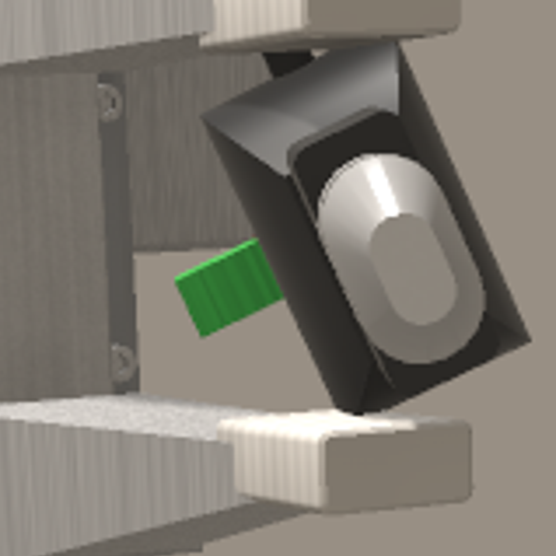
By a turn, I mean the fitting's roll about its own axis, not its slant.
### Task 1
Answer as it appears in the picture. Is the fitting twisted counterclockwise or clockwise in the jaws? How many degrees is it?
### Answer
23 deg counterclockwise

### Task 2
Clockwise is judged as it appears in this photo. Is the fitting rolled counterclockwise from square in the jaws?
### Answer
Yes

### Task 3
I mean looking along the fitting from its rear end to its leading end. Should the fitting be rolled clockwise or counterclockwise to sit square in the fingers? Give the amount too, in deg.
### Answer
23 deg counterclockwise
